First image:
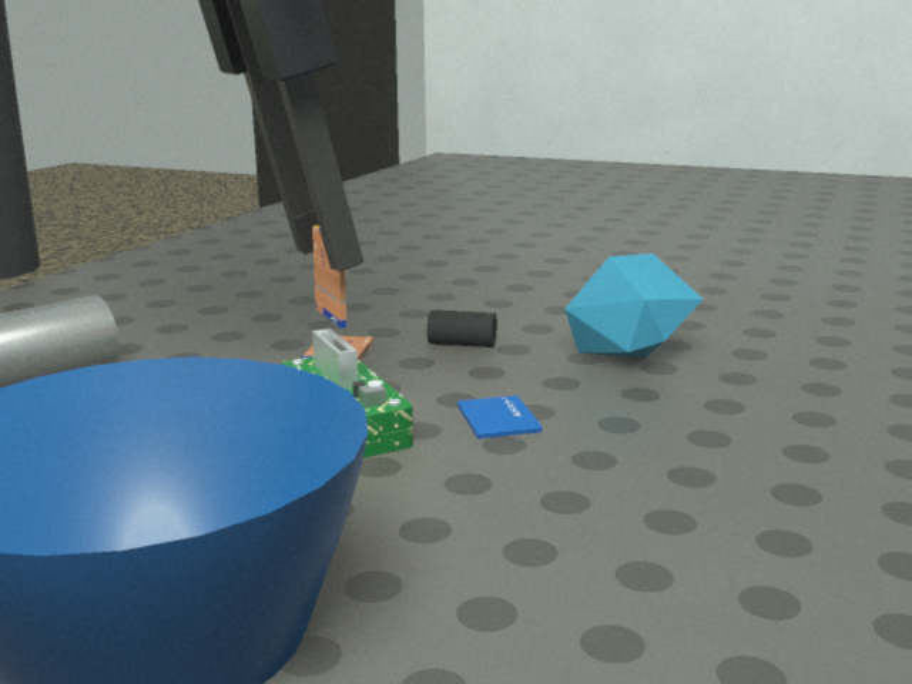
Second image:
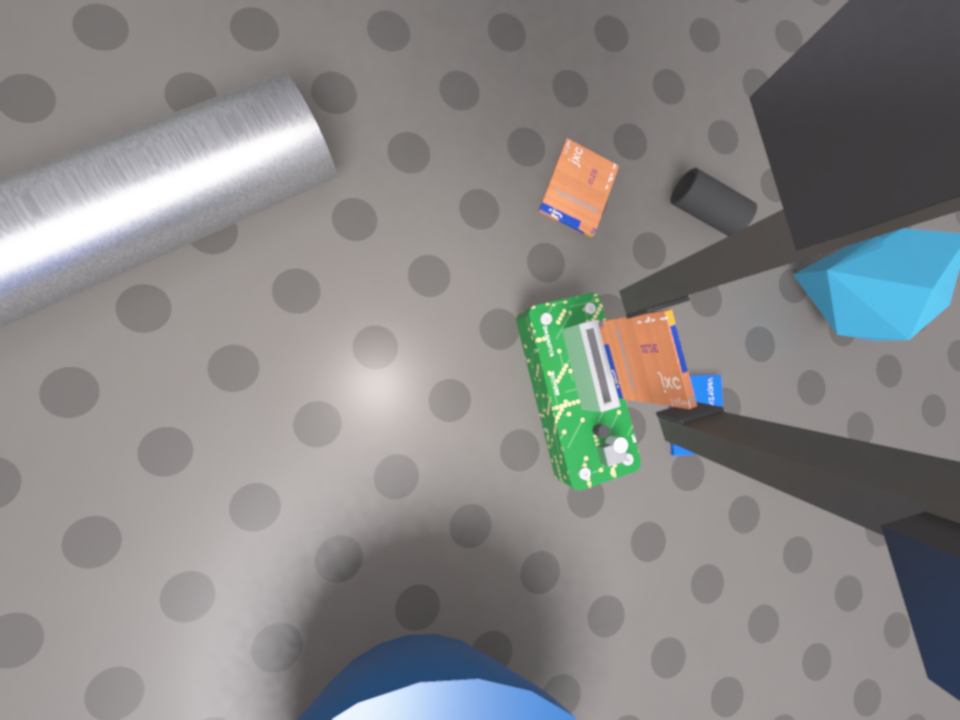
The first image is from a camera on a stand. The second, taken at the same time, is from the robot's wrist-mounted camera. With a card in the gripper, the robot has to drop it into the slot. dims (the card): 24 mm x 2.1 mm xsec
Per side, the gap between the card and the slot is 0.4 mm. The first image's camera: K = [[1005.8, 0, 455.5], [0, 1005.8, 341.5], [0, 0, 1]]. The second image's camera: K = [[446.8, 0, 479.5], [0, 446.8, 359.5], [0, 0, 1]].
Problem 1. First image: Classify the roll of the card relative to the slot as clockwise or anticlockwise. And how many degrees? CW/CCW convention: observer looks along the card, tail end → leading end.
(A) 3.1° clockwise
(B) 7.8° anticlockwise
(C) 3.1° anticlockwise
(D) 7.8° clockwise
C
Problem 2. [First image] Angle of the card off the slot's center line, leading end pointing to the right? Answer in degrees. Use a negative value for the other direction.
-1.0
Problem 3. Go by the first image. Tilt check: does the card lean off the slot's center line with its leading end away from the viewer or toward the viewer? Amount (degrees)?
3.0° away
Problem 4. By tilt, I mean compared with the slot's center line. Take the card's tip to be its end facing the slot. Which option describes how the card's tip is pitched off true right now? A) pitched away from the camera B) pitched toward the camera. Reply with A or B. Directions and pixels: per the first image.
A
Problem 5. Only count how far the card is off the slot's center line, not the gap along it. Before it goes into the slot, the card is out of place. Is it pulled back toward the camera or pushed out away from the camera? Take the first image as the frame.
Pushed out
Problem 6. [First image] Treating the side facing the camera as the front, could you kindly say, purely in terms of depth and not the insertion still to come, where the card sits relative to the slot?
Behind it
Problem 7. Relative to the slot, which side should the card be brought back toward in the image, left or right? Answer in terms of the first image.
Right
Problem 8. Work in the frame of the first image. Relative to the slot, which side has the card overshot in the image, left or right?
Left
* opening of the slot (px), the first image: (333, 340)
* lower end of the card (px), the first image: (330, 318)
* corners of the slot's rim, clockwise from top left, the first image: (319, 331), (326, 330), (349, 349), (341, 350)
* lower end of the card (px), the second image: (610, 359)
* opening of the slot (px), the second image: (599, 365)
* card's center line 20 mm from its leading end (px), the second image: (650, 359)
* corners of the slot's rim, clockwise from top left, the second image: (586, 329), (594, 327), (612, 401), (605, 404)
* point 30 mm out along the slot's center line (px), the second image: (656, 360)
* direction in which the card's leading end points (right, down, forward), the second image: [-0.24, 0.00, 0.97]
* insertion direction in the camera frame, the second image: [-0.22, 0.06, 0.97]
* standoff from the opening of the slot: 8 mm
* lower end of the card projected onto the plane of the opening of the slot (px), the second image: (597, 360)
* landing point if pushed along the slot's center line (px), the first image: (331, 339)
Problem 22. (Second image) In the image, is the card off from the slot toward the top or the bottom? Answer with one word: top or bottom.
top
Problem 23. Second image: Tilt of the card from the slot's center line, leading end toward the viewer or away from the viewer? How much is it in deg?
0.5° toward
